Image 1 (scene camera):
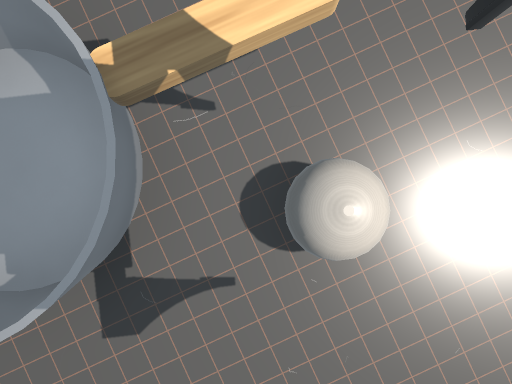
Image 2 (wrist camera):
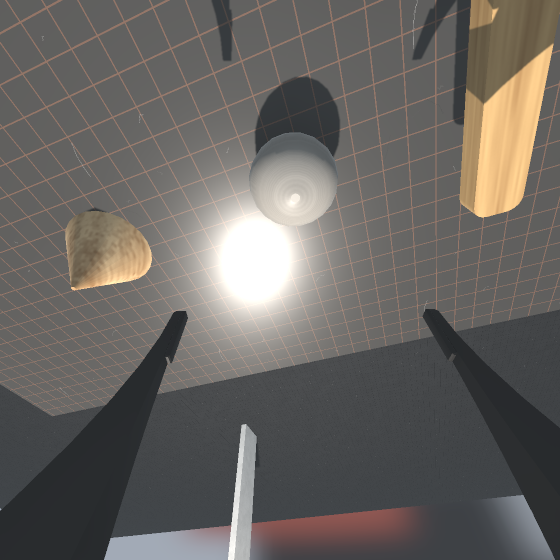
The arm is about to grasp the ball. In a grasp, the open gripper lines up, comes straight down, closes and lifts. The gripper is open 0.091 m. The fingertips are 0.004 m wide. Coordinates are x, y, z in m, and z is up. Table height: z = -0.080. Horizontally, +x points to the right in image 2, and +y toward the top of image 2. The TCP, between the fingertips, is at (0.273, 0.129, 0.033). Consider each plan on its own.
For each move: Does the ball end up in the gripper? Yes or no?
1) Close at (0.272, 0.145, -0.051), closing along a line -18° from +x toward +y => Yes
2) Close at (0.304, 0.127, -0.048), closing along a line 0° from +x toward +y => No
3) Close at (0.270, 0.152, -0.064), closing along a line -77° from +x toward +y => Yes
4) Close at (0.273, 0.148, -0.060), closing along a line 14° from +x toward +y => Yes
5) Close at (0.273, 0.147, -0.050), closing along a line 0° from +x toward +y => Yes
